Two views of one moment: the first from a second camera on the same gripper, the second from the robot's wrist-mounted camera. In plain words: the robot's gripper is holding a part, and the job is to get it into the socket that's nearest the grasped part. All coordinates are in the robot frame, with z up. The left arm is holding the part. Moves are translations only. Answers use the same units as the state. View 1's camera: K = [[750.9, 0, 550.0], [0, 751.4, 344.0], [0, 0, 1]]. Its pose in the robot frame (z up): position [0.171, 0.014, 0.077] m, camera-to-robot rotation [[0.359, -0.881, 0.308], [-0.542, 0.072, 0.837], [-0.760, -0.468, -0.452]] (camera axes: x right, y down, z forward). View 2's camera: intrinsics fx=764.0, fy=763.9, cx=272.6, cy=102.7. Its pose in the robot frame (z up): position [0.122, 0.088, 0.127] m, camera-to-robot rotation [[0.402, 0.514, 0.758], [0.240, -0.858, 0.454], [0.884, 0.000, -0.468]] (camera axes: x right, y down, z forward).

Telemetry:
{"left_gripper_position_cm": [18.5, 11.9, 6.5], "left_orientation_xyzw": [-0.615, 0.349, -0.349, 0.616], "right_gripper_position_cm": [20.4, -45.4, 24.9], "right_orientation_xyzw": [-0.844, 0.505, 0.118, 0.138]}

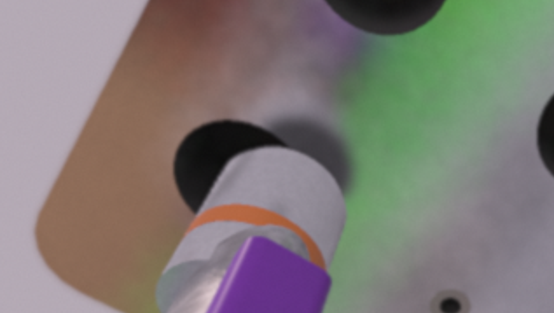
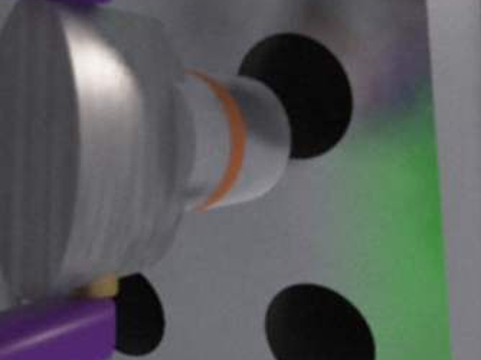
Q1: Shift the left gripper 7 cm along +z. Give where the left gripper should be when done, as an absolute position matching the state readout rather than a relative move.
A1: [18.5, 11.9, 13.5]
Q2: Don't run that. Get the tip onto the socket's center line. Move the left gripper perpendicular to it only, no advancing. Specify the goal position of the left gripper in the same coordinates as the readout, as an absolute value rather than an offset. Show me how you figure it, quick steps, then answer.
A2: Now at [18.5, 11.9, 6.5]
Move by [-0.4, 0.4, 0.7]
x: 18.5 - 0.4 = 18.1
y: 11.9 + 0.4 = 12.3
z: 6.5 + 0.7 = 7.2
=> [18.1, 12.3, 7.2]
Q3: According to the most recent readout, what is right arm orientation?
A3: [-0.844, 0.505, 0.118, 0.138]
